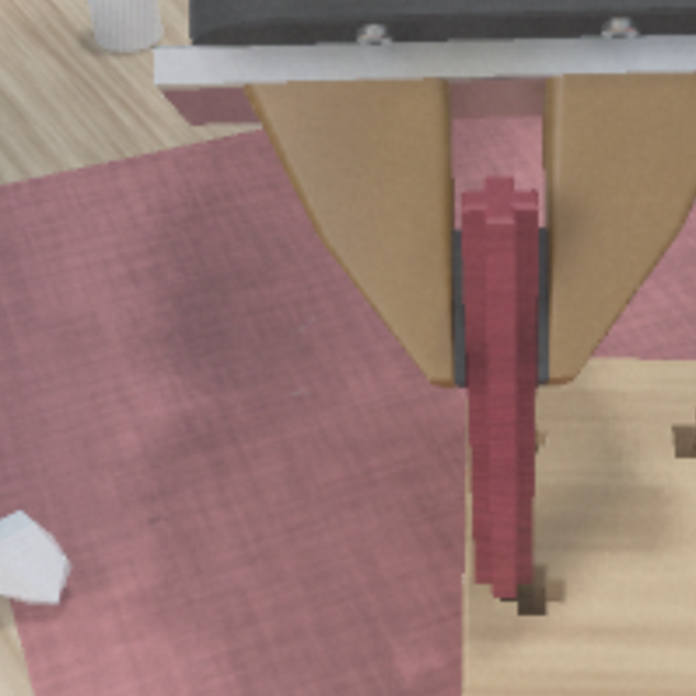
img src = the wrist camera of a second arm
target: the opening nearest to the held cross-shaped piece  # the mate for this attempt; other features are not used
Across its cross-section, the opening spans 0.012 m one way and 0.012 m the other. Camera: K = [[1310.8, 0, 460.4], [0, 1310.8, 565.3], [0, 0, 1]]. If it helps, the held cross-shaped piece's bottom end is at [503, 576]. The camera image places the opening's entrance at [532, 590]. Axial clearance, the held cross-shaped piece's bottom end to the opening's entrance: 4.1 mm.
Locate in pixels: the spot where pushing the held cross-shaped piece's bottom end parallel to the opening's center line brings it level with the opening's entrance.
[502, 590]
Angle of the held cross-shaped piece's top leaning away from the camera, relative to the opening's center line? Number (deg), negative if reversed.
-1
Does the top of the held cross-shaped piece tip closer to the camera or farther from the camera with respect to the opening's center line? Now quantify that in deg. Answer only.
1° closer
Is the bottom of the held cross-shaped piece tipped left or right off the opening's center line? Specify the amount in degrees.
2° right
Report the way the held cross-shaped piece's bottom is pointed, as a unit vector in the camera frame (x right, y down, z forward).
[0.03, 0.64, 0.77]
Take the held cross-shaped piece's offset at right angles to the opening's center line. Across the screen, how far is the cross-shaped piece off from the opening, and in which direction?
5 mm to the left
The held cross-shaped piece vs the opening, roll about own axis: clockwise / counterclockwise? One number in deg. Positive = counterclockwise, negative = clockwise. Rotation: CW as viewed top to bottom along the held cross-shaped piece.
0
